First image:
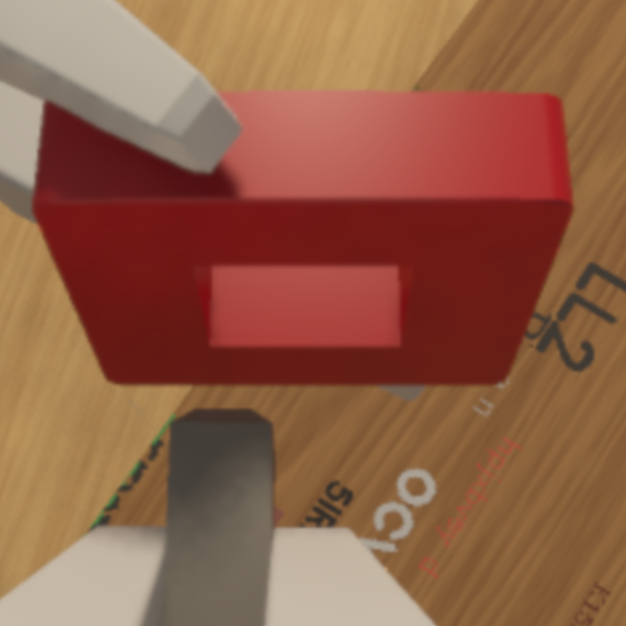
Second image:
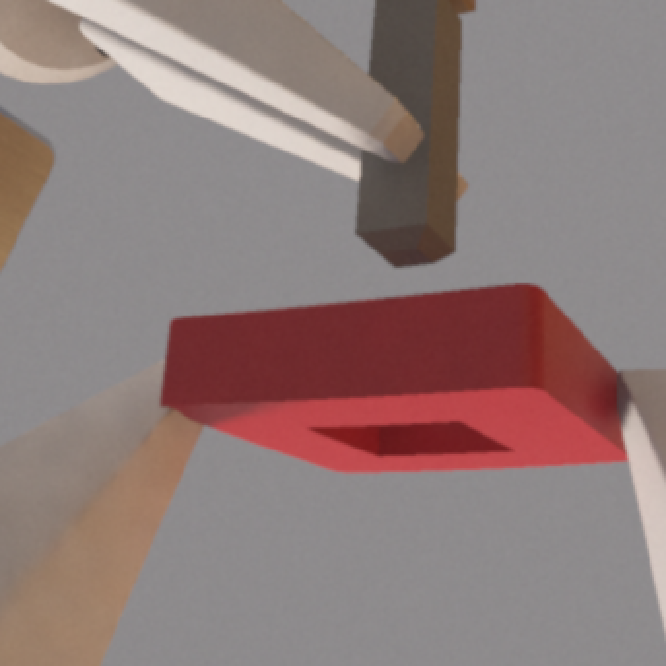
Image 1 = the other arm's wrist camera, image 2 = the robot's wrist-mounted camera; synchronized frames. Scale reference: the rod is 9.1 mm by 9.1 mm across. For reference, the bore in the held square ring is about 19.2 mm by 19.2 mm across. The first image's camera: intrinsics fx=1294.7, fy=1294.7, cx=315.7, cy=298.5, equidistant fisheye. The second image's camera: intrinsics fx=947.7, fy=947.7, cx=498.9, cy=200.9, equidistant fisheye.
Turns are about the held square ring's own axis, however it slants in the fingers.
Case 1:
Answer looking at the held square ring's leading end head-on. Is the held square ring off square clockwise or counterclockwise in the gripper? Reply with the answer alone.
Clockwise

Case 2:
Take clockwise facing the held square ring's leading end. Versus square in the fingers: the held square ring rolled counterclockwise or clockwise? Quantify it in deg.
Clockwise, 20°

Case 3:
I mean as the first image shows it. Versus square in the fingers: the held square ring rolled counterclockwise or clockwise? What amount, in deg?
Clockwise, 20°
